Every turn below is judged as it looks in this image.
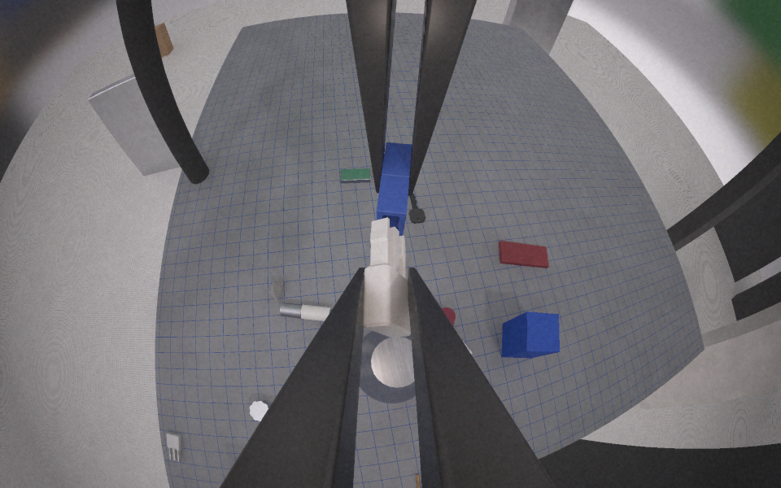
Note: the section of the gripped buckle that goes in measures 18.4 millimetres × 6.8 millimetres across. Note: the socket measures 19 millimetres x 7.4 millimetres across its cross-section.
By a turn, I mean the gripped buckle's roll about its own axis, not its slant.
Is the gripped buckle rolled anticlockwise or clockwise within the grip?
anticlockwise

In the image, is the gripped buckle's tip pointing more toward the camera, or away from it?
away
